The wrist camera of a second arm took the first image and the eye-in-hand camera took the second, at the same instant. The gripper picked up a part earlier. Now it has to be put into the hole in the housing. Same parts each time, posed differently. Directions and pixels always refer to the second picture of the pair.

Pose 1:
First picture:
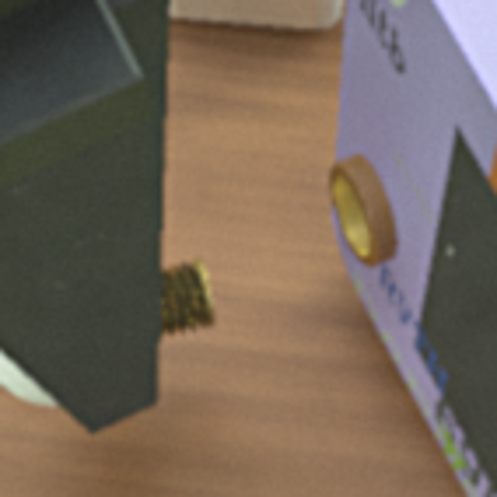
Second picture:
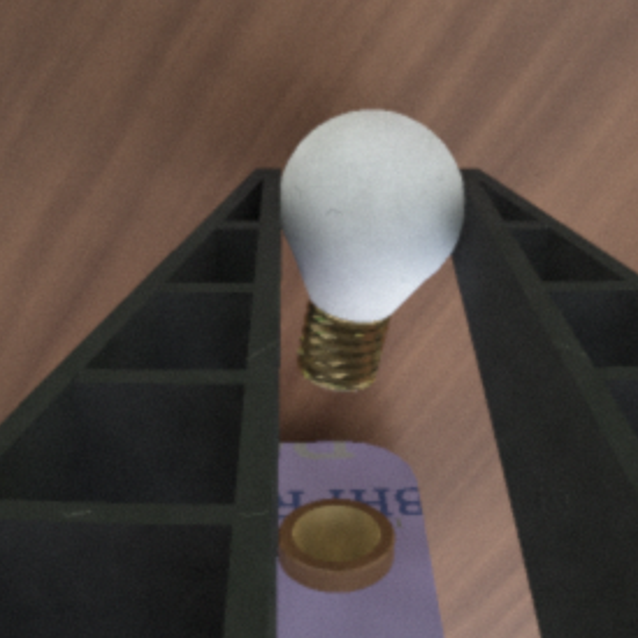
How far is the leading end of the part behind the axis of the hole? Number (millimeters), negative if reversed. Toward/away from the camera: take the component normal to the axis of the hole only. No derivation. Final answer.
+4.2
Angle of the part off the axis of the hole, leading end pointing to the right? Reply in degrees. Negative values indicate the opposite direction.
-9
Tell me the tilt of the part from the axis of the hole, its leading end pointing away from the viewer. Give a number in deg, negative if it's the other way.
0
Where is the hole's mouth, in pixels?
(336, 533)
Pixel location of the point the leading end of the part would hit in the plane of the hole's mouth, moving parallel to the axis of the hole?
(333, 515)
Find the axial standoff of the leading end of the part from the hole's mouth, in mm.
27.0 mm

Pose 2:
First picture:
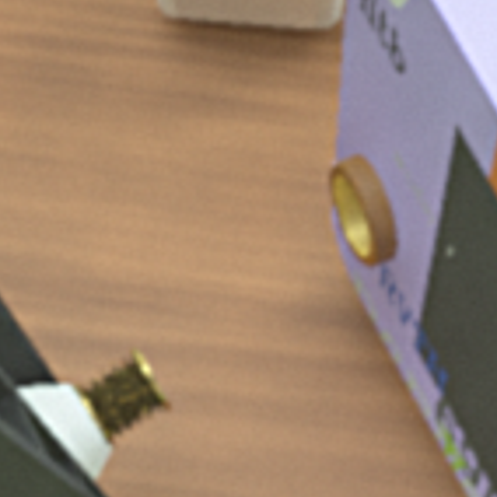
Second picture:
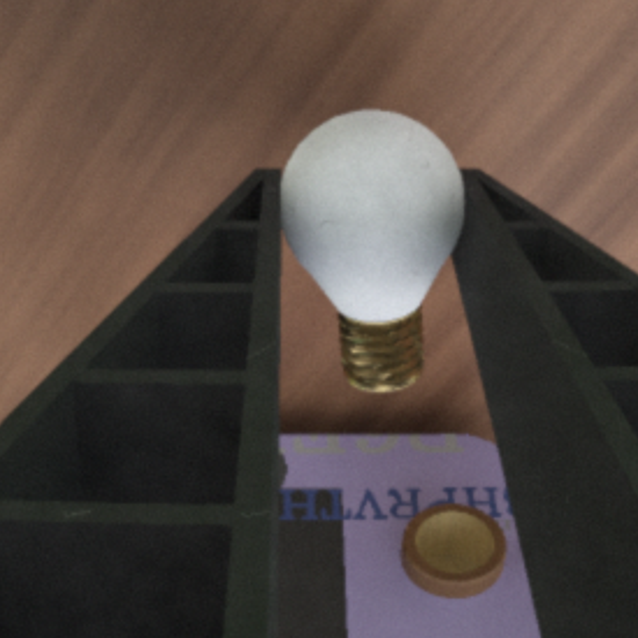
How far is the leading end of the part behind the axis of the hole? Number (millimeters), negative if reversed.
-4.6
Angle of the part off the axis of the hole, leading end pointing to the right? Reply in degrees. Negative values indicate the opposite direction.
+7
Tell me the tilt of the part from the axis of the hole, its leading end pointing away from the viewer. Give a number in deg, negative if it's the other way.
-9
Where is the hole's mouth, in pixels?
(454, 541)
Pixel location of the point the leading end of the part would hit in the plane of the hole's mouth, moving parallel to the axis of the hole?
(370, 554)
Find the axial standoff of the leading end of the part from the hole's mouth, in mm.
42.7 mm

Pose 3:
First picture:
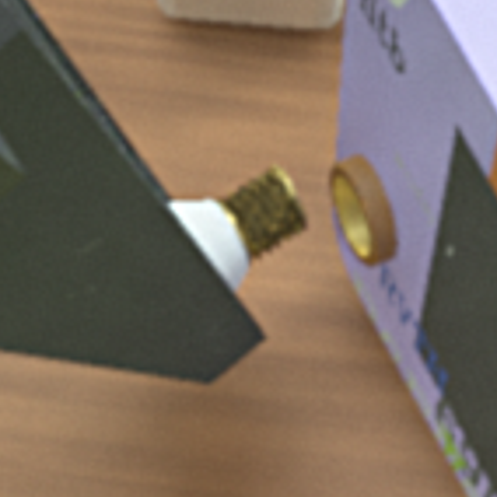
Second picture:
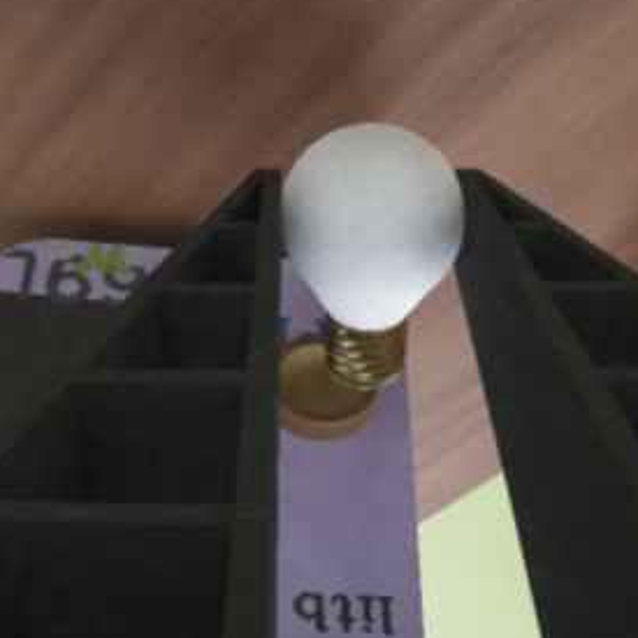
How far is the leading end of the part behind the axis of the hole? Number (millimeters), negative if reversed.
-3.0
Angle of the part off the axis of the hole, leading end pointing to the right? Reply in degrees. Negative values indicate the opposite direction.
+8
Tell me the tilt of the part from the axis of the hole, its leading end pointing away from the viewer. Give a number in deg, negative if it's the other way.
-5
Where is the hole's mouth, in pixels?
(321, 378)
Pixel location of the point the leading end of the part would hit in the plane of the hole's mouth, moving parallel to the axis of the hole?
(355, 401)
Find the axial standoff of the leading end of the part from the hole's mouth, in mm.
8.9 mm

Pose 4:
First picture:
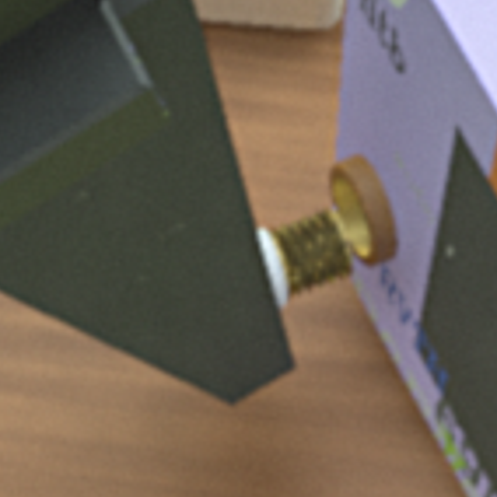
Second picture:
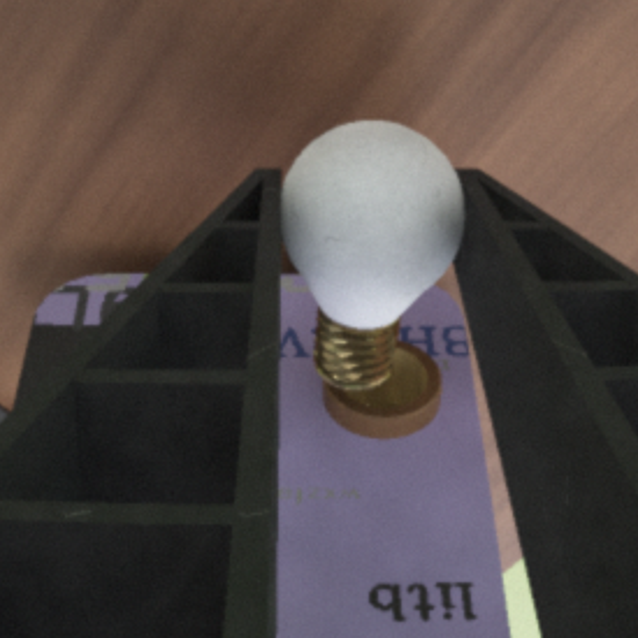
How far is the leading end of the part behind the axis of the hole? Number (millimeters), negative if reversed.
-2.5
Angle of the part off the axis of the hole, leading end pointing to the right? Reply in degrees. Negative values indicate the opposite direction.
-4
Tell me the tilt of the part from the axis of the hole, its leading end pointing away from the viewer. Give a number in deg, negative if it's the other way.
-2
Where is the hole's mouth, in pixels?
(383, 376)
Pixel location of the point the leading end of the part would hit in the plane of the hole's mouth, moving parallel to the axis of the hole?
(351, 386)
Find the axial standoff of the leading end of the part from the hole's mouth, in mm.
4.3 mm

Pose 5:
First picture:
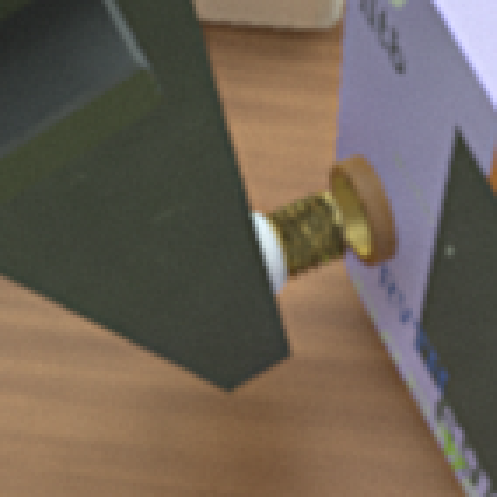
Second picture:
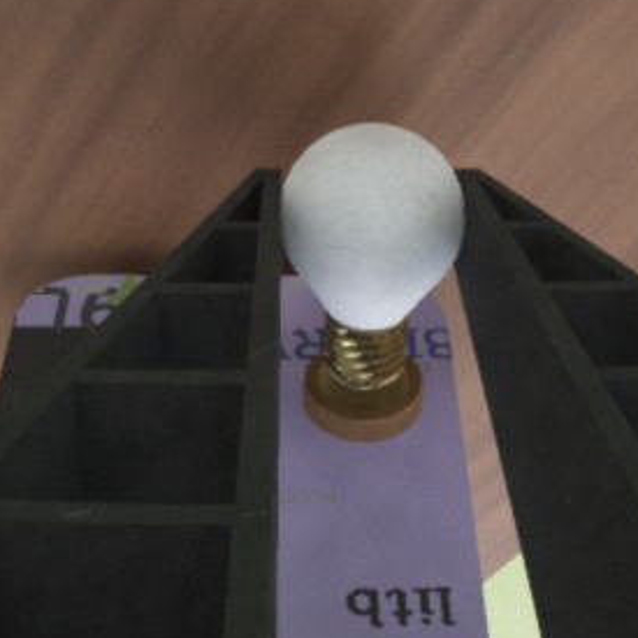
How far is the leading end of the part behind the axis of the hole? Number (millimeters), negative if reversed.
0.0
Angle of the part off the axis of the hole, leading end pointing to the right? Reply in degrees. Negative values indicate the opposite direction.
0
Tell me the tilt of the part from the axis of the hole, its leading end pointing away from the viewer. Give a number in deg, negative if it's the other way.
0
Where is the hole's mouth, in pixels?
(363, 378)
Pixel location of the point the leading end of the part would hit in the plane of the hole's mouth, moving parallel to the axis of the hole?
(363, 378)
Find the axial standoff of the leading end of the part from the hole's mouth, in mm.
3.1 mm

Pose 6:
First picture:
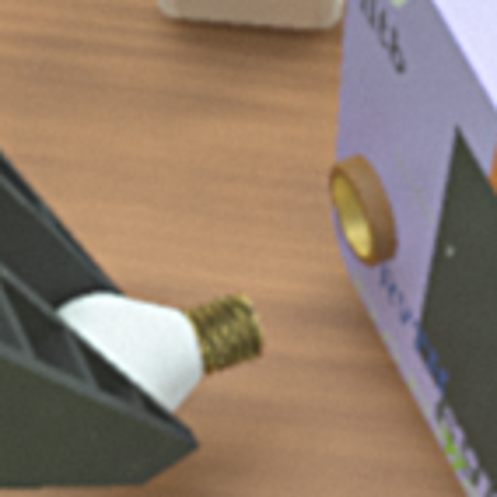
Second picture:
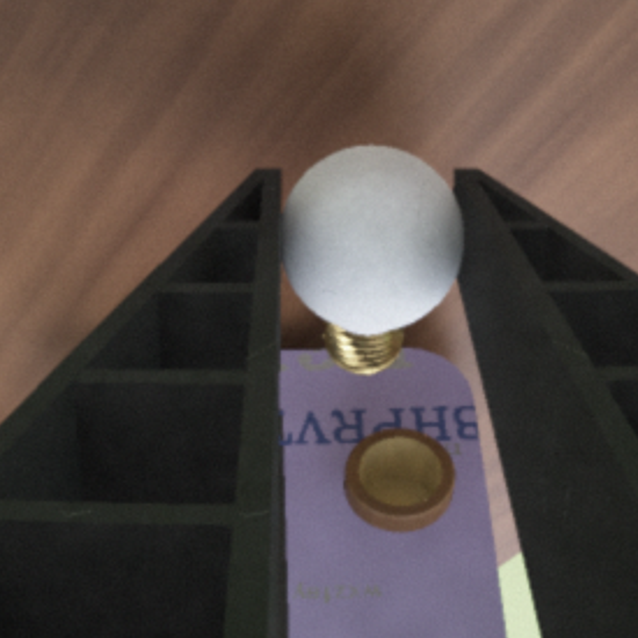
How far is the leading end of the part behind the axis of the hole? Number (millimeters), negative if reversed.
+7.7
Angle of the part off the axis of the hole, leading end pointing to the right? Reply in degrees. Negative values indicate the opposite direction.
-1
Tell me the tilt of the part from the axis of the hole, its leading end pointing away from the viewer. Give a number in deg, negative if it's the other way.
+9
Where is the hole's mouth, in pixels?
(400, 471)
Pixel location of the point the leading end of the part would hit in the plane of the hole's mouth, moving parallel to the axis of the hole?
(357, 428)
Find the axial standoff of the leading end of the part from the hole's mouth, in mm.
22.1 mm
